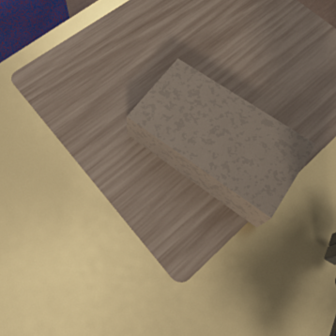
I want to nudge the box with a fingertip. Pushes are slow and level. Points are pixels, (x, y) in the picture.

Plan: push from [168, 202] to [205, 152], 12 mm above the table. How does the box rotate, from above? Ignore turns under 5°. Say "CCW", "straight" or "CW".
straight
